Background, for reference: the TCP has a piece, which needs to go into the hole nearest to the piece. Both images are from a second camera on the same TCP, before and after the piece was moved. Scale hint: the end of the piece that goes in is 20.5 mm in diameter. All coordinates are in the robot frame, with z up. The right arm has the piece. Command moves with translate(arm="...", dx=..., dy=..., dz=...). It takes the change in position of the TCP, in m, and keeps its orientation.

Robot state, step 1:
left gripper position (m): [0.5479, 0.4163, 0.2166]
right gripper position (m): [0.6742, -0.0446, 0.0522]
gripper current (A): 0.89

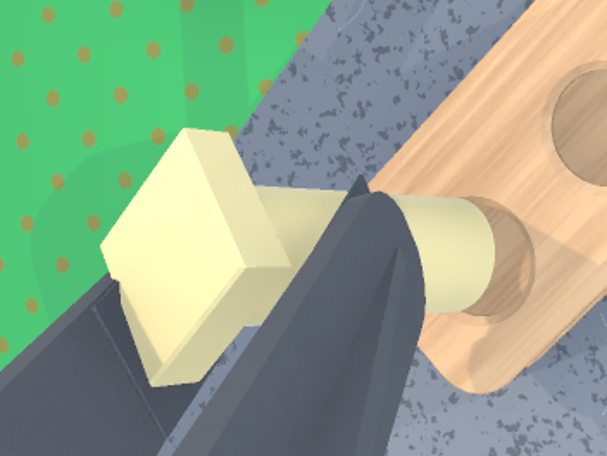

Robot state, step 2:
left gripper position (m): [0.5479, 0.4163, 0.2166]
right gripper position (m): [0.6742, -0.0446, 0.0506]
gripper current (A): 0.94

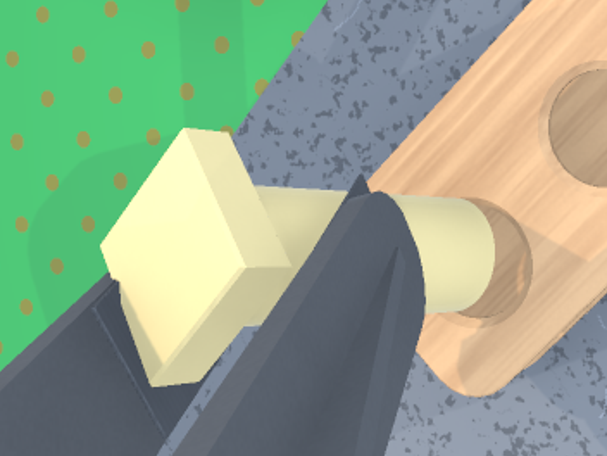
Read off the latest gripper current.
0.94 A

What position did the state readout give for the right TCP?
[0.6742, -0.0446, 0.0506]

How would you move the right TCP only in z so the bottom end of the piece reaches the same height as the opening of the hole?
translate(arm="right", dx=0.0000, dy=0.0000, dz=-0.0033)
